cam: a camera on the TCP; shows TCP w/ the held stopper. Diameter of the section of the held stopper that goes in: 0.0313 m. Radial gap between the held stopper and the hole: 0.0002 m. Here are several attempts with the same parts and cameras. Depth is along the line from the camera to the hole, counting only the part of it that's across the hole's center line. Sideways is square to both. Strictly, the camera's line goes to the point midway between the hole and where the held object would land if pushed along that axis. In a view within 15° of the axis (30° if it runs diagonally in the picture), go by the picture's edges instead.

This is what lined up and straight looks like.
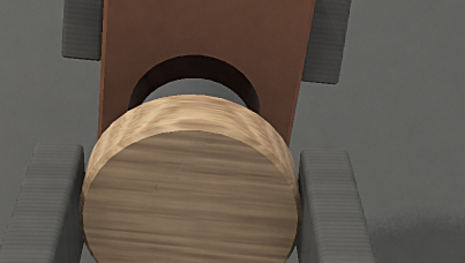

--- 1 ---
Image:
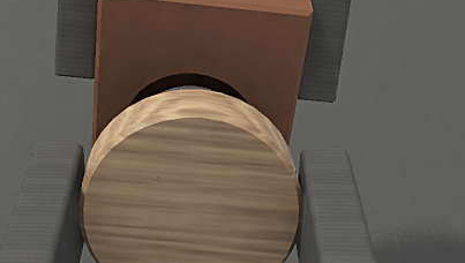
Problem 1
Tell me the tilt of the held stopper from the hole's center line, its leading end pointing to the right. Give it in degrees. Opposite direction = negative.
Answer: -1.7

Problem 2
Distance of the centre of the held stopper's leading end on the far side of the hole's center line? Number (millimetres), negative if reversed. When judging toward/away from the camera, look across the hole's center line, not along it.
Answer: +0.1

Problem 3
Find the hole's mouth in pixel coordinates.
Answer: (189, 133)

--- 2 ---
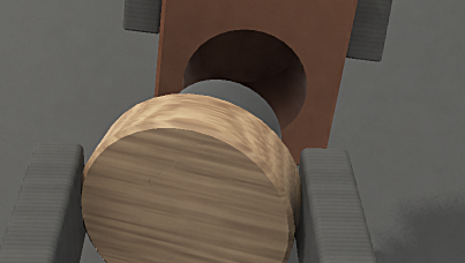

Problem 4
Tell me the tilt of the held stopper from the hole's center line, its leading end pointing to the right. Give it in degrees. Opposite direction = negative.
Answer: +9.9

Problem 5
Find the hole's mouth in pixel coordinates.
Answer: (244, 87)

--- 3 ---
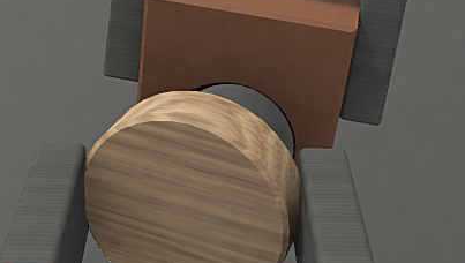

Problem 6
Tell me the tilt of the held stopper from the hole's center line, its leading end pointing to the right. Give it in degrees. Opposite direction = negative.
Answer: +8.6

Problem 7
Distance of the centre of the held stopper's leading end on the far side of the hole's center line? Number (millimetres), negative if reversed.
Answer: -3.1

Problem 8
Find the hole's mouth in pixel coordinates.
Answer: (228, 144)

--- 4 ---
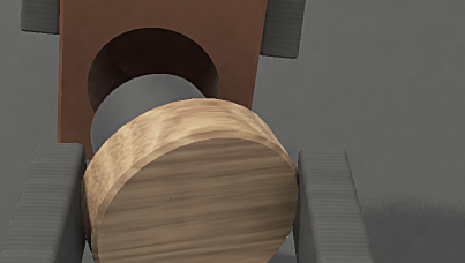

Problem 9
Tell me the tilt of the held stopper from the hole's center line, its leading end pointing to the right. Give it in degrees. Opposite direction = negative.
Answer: -20.7

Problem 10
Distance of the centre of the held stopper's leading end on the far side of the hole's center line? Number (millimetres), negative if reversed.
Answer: +3.0

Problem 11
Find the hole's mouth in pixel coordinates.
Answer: (153, 89)

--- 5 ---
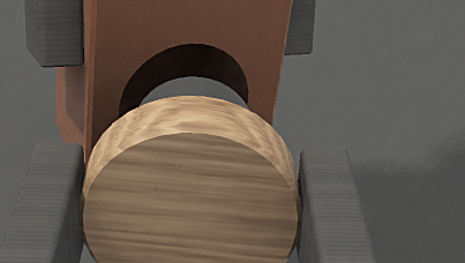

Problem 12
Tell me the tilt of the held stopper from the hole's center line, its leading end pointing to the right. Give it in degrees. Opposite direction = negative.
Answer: +17.2

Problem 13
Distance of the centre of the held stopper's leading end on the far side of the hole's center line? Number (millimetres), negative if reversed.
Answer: +3.5

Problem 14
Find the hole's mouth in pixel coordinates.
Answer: (185, 106)

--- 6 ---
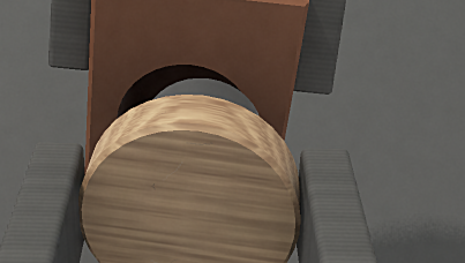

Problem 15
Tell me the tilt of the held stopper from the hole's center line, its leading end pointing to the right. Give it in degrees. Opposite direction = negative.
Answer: +4.0

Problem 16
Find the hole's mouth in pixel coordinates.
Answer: (184, 125)

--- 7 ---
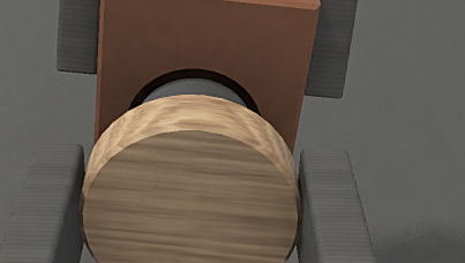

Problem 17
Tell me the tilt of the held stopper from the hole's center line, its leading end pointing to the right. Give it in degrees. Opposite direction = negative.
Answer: 0.0

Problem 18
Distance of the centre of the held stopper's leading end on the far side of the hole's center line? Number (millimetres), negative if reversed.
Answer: +0.2

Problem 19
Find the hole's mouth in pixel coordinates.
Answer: (193, 130)
